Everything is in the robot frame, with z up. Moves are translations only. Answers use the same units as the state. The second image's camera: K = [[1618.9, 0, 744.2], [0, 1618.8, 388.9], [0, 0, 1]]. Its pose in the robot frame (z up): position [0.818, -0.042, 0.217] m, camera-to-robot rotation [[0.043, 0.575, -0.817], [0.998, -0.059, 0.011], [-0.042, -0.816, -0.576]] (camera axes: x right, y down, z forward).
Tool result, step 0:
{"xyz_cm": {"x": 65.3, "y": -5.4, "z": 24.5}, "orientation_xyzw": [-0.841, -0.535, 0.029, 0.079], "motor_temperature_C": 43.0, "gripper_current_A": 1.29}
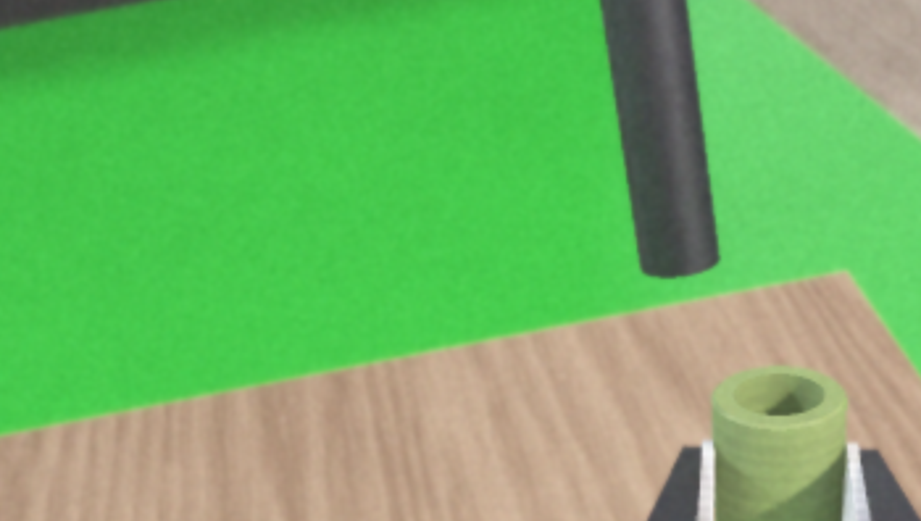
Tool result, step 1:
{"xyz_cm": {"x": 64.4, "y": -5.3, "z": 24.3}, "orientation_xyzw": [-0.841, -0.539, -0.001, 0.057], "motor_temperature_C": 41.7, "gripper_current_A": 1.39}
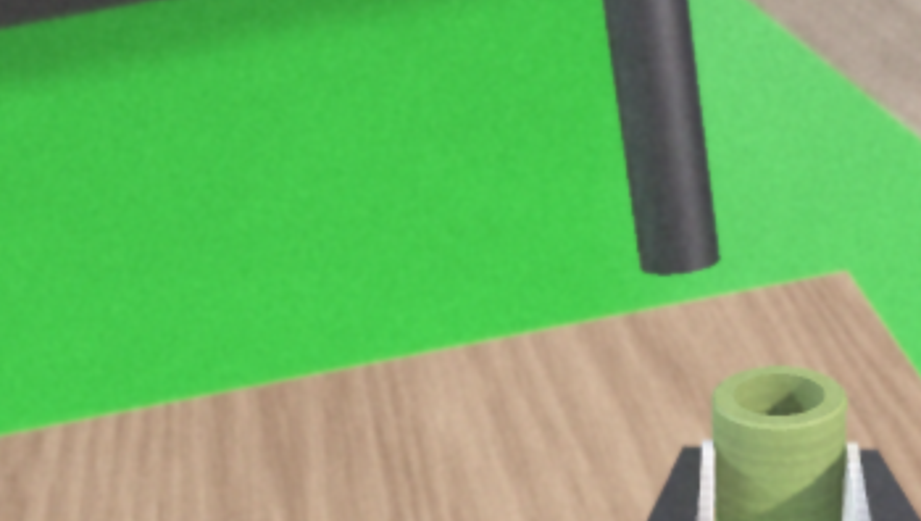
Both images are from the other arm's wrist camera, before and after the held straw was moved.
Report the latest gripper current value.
1.39 A
